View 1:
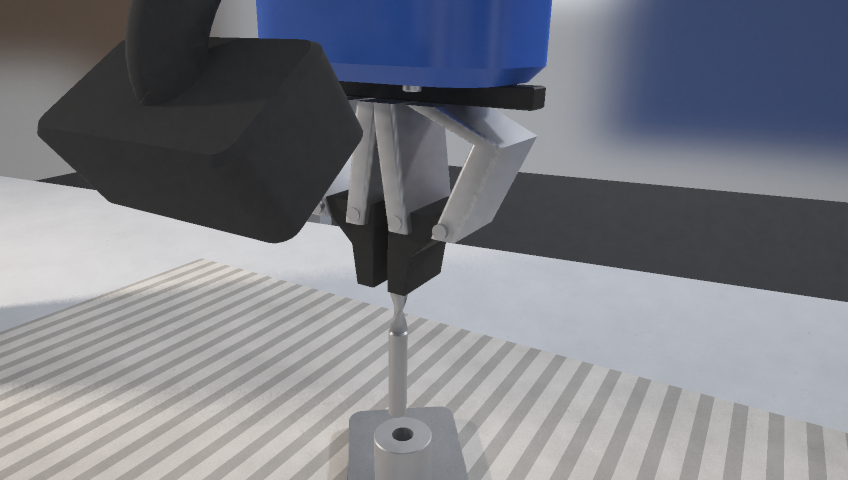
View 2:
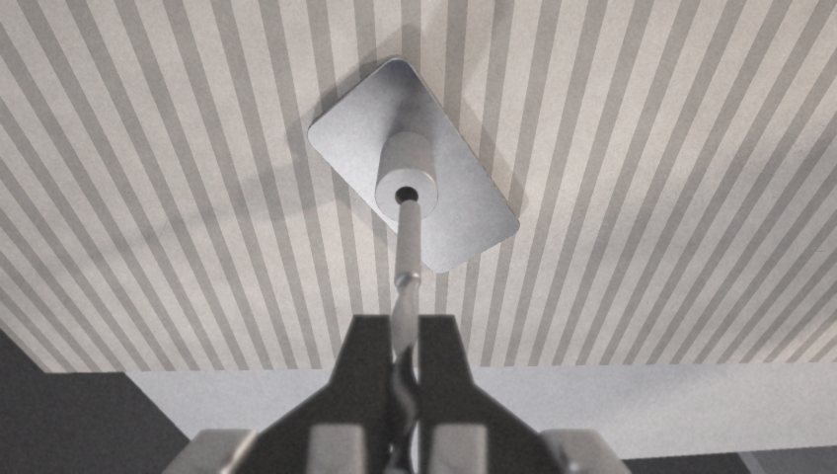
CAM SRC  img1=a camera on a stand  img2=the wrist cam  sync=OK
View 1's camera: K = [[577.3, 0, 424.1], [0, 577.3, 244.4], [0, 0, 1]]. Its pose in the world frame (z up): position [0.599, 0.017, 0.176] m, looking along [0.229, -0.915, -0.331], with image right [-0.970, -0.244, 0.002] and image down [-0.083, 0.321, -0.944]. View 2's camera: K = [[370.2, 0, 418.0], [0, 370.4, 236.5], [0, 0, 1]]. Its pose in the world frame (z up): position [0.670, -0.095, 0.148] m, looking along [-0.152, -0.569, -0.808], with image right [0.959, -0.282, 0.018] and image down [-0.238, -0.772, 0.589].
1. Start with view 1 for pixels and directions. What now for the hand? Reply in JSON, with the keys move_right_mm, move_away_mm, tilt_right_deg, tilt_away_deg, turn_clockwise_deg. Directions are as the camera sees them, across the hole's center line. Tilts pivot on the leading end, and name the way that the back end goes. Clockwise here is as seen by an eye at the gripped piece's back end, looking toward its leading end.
{"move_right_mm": 1.8, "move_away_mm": 0.6, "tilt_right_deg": -1, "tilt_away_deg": 0, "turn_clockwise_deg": 0}
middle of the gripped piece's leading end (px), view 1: [397, 413]
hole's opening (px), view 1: [402, 434]
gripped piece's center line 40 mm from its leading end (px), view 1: [398, 314]
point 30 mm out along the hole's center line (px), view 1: [401, 363]
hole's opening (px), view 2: [406, 196]
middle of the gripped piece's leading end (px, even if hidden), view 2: [410, 208]
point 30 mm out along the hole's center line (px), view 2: [405, 252]
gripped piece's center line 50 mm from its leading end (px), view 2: [405, 338]
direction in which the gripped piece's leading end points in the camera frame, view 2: [0.00, -0.60, 0.80]
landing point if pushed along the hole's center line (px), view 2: [410, 192]
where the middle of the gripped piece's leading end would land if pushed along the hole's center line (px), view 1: [397, 435]
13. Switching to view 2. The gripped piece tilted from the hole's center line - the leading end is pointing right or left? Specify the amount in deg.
right, 1°
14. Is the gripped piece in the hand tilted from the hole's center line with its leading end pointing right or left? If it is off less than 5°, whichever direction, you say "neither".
neither
